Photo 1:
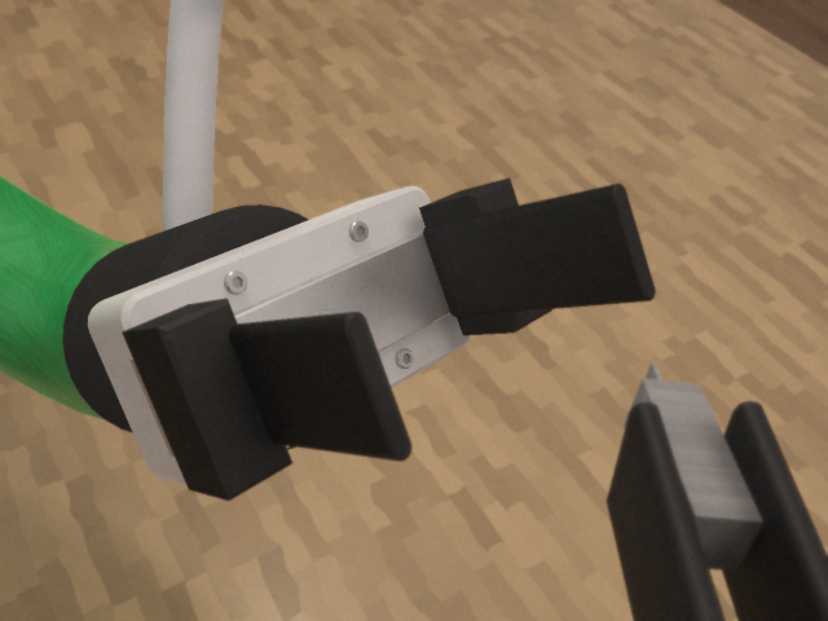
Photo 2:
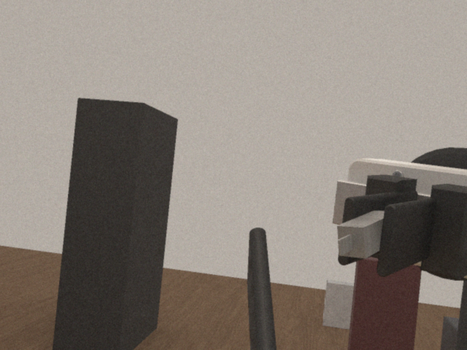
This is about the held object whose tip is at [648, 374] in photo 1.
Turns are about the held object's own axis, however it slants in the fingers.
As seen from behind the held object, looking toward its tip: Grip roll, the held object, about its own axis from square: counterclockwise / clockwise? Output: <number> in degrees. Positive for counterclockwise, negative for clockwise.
-9

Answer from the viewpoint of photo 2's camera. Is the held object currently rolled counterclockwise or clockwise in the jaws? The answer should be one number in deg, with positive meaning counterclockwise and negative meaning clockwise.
+9
